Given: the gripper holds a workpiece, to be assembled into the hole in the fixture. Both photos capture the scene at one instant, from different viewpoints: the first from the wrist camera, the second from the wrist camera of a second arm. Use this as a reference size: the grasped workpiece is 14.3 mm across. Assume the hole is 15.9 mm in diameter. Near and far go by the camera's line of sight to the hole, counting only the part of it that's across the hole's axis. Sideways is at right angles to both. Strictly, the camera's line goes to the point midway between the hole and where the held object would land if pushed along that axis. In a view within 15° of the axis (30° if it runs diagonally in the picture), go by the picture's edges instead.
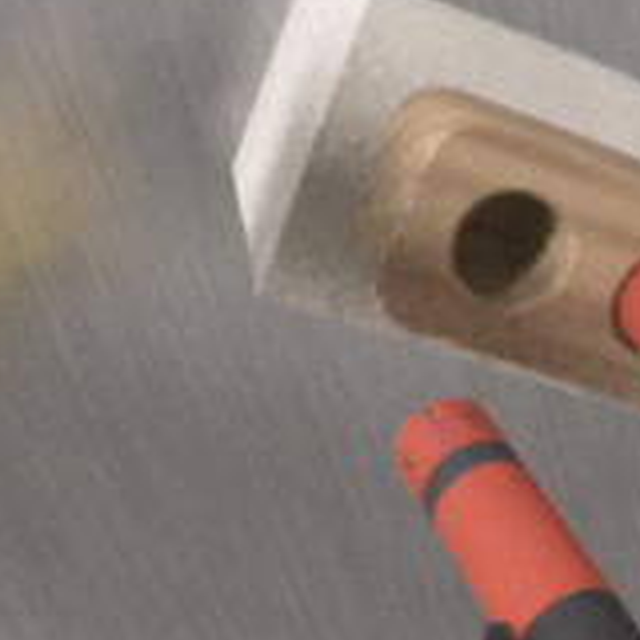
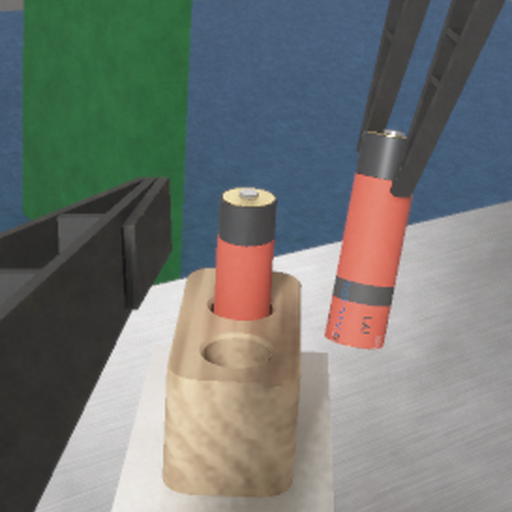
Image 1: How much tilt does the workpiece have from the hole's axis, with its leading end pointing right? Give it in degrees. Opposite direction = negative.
-4
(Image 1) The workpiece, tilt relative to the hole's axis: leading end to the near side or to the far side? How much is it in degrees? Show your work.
Leading end at (441, 440)
30 mm back along its center line: (535, 581)
If it were straight, that would be at (488, 544)
The difference has a component of 61.4 px to the far side
At about 7.06 px/mm, that's 61.4 / 7.06 = 8.7 mm
Its rear end leans asin(8.7 / 30) = 17° that way, so its leading end points to the near side
Final answer: near side, 17°
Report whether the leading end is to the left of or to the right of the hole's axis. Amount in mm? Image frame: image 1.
left, 21.6 mm
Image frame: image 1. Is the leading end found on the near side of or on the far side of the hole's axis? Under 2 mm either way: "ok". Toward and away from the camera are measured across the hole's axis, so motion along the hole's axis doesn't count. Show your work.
Image 1: leading end at (441, 440), hole at (513, 251)
Image 2: leading end at (353, 342), hole at (237, 350)
Let g be the gap along the axis, d the offset away from image 1's camera, and s the offset to the right in image 1
s ≈ -21.6 mm
In image 1 it looks 13.5 mm out along the axis: 0.36 g + 0.92 d + 0.16 s = 13.5
In image 2 it looks 2.8 mm out along the axis: 0.89 g + 0.35 d + 0.3 s = 2.8
Solving: g = 3.8 mm, d = 17.0 mm
Final answer: far side
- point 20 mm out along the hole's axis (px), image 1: (552, 297)
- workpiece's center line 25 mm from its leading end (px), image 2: (373, 238)
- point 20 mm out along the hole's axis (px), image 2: (241, 272)
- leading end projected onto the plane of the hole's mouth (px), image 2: (352, 356)
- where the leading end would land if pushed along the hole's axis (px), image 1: (436, 429)
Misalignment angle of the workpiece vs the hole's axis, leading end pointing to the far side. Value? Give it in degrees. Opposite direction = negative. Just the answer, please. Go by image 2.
-16
